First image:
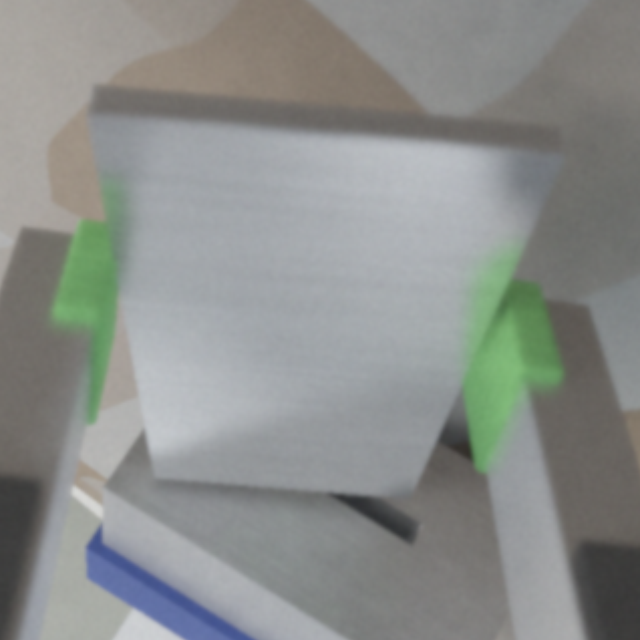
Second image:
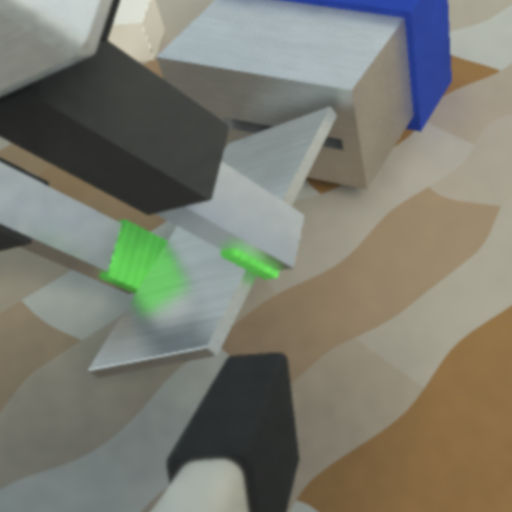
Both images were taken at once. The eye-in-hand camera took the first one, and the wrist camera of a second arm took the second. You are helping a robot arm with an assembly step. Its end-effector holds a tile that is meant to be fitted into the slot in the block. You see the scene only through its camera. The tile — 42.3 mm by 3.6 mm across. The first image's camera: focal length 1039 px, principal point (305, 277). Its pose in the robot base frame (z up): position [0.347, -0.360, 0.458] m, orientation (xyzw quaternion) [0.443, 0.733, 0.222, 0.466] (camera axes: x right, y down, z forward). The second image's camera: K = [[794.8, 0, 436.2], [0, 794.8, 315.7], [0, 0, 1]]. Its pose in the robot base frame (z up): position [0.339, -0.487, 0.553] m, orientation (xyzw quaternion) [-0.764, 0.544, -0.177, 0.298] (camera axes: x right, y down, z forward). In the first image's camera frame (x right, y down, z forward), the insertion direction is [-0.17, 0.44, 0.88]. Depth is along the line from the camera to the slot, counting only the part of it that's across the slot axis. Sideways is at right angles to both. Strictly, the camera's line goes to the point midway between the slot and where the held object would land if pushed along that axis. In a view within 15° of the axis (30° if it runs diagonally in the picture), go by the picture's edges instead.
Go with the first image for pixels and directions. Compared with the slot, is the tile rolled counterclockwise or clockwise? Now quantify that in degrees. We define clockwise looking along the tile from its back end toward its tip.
Counterclockwise, 25.5 degrees
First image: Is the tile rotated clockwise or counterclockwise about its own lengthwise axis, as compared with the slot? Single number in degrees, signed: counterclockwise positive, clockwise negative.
25.5
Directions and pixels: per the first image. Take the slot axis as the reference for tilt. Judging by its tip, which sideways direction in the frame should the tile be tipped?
Left
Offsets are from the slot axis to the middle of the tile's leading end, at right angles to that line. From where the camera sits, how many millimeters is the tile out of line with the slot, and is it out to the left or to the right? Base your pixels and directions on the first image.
2.9 mm, to the left
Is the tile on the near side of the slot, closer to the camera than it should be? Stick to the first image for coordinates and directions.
Yes
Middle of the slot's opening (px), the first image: (309, 468)
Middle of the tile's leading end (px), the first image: (283, 478)
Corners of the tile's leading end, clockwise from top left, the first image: (157, 457), (409, 478), (409, 499), (154, 478)
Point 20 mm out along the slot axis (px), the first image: (332, 432)
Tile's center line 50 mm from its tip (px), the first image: (300, 342)
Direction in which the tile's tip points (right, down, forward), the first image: [-0.06, 0.51, 0.86]
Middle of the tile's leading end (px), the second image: (280, 129)
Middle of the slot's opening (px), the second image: (282, 133)
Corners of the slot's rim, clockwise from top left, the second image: (223, 117), (341, 139), (343, 150), (227, 127)
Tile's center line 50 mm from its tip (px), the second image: (219, 239)
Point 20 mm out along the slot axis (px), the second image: (253, 171)
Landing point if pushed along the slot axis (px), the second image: (287, 121)
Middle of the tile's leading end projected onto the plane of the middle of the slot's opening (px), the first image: (279, 485)
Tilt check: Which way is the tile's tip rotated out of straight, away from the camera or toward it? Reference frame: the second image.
The tip is rotated 4.7° away from the camera.
